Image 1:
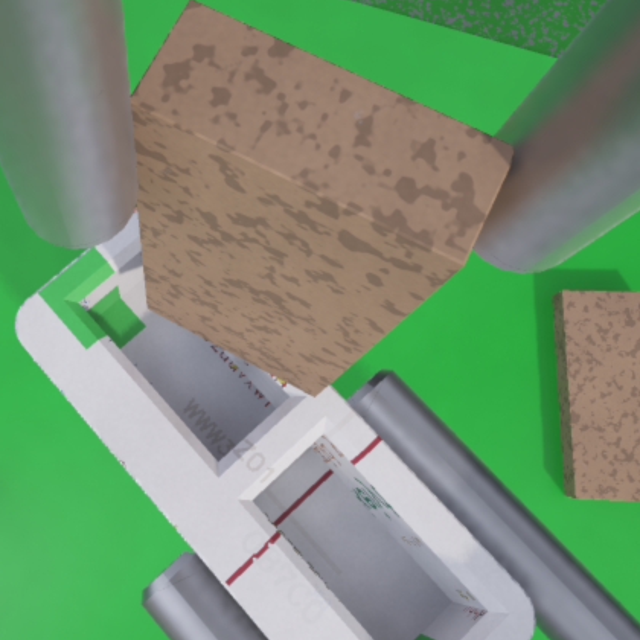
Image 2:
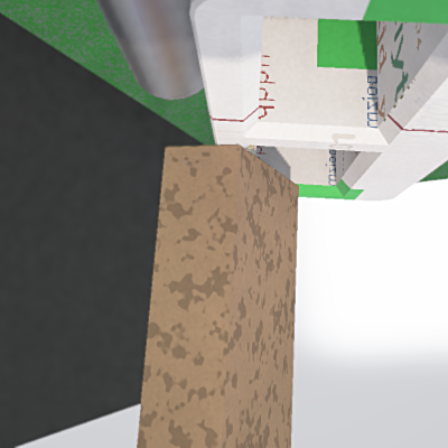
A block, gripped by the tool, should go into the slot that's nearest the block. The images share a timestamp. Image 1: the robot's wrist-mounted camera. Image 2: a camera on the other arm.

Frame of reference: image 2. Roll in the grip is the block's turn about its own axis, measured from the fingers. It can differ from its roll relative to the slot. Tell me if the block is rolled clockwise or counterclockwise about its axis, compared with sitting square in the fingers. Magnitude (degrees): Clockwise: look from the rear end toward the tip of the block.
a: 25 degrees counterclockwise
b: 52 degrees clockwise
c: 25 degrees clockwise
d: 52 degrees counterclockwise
c
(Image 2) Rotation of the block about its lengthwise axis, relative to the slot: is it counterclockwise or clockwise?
counterclockwise
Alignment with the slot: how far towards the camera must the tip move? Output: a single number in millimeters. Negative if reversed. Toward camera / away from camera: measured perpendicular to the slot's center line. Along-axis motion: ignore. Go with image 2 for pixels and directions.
-4.6
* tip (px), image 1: (245, 322)
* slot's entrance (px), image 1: (182, 346)
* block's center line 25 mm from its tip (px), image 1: (258, 287)
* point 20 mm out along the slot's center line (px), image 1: (184, 322)
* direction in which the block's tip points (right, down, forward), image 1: [0.04, 0.31, 0.95]
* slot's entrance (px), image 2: (301, 175)
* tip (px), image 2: (239, 167)
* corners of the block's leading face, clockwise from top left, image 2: (165, 146), (239, 143), (299, 185), (239, 185)
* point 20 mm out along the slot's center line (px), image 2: (298, 285)
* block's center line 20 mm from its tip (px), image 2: (232, 280)
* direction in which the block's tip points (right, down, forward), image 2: [0.07, -0.95, 0.30]
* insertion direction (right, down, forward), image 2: [0.07, -0.95, 0.30]
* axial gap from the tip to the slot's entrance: 0.1 mm
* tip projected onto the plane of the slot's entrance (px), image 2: (239, 166)
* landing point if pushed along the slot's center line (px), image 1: (245, 322)
